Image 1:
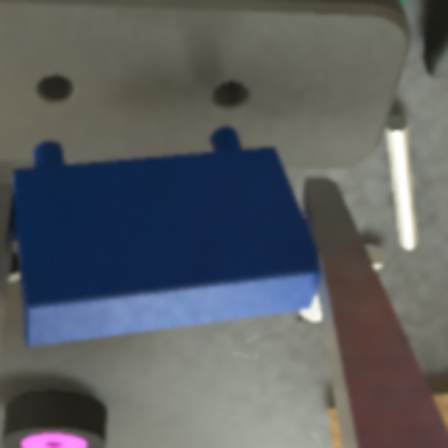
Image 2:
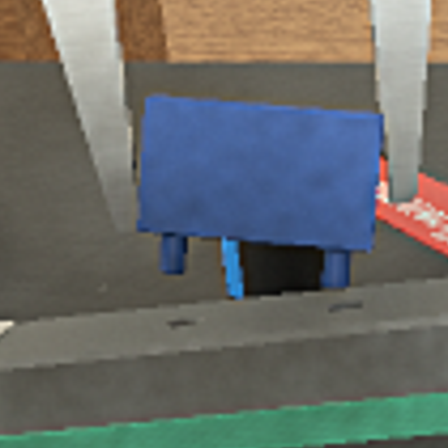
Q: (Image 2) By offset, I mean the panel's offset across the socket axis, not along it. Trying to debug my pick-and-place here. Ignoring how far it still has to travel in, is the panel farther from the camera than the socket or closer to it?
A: Closer
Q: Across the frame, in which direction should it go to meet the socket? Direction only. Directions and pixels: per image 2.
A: right
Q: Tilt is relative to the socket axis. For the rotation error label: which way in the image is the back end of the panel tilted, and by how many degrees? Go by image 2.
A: Right, 11°
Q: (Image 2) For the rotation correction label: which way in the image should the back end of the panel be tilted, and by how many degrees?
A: Left, 11°
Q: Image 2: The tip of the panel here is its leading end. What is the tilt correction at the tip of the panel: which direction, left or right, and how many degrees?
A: Right, 11°
